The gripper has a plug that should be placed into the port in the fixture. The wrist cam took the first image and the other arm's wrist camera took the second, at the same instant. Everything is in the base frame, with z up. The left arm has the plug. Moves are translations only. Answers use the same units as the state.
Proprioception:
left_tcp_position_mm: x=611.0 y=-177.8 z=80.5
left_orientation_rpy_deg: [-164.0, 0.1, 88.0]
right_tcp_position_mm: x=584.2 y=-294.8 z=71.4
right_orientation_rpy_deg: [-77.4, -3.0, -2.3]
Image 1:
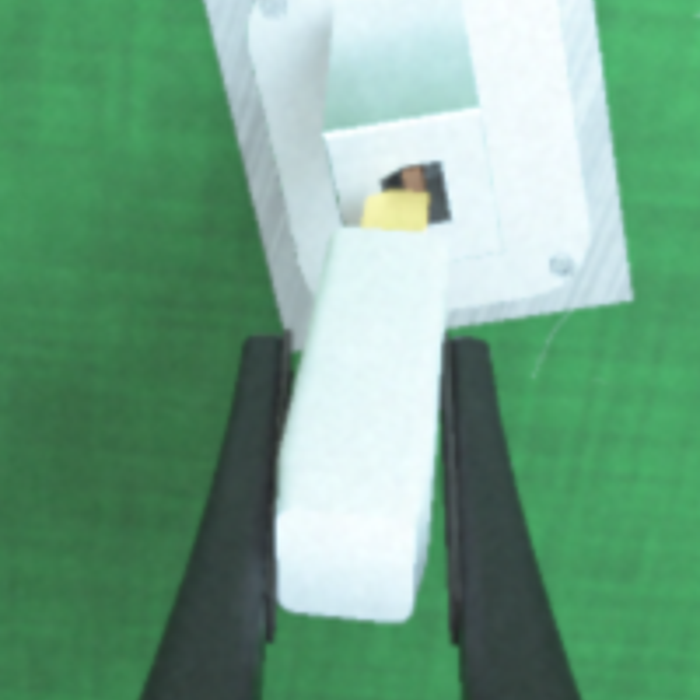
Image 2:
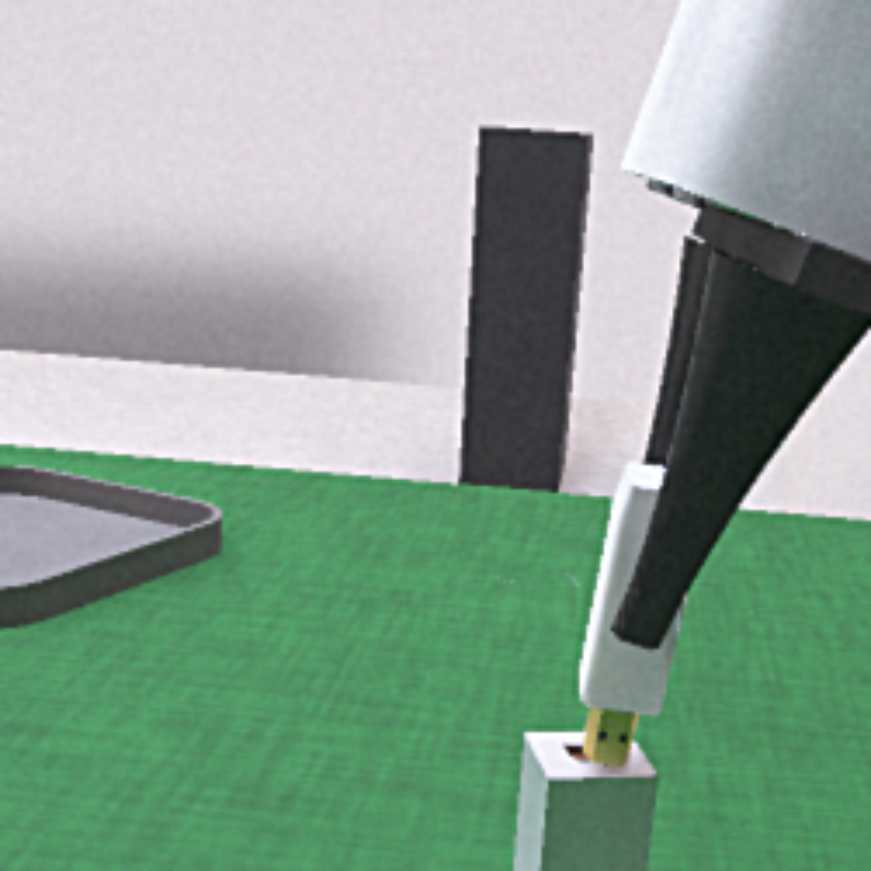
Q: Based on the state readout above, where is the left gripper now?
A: x=611.0 y=-177.8 z=80.5
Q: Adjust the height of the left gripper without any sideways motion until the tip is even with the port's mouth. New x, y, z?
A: x=611.0 y=-177.8 z=79.8
